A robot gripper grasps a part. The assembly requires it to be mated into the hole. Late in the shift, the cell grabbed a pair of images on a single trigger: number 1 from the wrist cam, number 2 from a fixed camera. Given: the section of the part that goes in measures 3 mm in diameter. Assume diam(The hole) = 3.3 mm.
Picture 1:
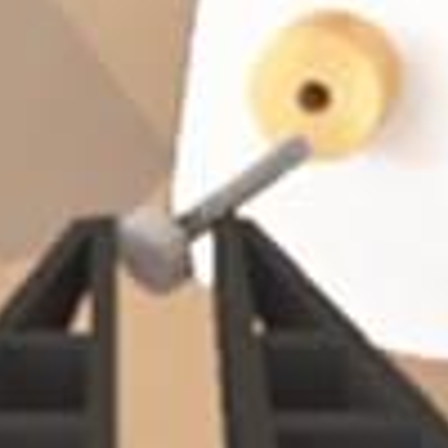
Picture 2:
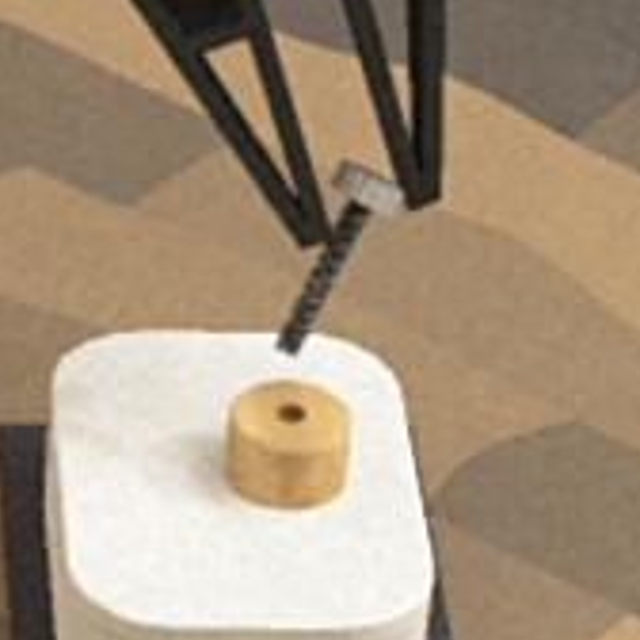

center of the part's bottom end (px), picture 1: [302, 144]
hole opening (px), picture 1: [313, 97]
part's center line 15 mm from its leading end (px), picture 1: [181, 232]
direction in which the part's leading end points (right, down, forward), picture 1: [0.72, -0.53, 0.46]
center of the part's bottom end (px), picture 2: [285, 352]
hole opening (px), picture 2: [291, 413]
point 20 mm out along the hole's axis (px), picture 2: [307, 244]
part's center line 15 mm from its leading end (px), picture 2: [353, 217]
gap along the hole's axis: 5.7 mm
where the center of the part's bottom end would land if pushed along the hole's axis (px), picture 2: [280, 399]
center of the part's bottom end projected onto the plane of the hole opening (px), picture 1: [318, 125]

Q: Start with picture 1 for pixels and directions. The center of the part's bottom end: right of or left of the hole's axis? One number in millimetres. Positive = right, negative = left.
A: 0.5

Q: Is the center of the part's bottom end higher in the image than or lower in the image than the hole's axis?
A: lower

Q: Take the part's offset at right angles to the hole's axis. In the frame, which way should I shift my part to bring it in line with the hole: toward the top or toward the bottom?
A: top

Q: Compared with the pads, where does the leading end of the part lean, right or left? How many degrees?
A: right, 46°

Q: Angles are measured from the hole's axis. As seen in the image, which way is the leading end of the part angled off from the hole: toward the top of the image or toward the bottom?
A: top

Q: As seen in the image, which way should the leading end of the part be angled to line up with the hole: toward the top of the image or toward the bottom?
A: bottom
